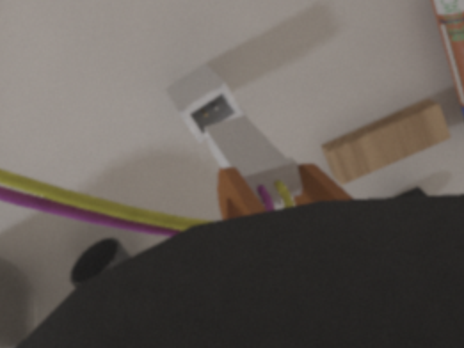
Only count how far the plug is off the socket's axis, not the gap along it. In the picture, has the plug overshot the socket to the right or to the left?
It has overshot to the left.

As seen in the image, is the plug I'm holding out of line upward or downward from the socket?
upward

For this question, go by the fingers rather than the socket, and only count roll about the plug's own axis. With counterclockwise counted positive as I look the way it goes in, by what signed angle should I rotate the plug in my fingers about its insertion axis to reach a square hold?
-14°

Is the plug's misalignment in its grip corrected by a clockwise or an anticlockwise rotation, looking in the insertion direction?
Clockwise

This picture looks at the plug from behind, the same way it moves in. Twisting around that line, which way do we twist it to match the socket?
Counterclockwise.
